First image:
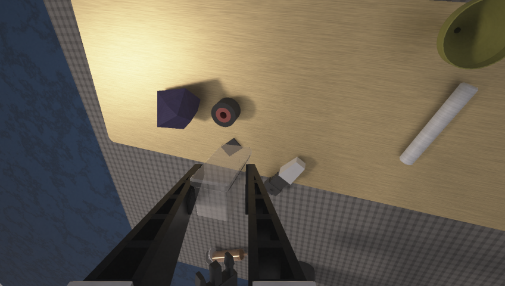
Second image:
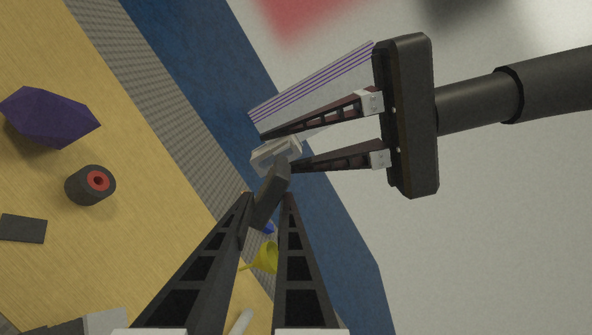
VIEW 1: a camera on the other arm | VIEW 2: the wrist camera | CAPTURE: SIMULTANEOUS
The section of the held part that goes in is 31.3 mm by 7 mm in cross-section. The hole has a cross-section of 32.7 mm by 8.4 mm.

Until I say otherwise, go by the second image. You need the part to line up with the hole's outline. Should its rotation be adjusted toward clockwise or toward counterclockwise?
It should be adjusted toward clockwise.

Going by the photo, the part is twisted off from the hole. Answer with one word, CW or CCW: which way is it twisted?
CCW

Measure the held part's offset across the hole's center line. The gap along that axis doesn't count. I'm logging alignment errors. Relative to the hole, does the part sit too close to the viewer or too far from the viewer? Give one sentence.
It sits too close to the viewer.

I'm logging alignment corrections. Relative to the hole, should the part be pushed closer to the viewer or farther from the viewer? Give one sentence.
It should be pushed farther from the viewer.

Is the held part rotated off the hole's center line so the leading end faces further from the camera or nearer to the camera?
further

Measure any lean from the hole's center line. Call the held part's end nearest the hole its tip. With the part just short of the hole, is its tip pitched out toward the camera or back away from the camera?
Back away from the camera

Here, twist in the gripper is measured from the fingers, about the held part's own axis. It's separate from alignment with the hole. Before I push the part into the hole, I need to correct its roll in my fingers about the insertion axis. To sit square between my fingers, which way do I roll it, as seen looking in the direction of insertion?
Counterclockwise
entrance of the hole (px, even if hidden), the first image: (226, 195)
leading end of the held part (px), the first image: (215, 265)
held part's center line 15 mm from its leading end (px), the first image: (215, 279)
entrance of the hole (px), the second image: (275, 158)
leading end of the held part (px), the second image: (273, 173)
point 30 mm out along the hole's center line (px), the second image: (273, 172)
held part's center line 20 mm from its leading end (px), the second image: (271, 186)
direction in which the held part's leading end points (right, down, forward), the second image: [0.00, -0.36, 0.93]
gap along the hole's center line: 57.3 mm
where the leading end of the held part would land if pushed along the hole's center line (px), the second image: (278, 145)
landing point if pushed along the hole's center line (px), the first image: (208, 200)

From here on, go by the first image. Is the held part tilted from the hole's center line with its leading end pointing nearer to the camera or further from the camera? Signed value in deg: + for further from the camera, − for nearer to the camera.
+1
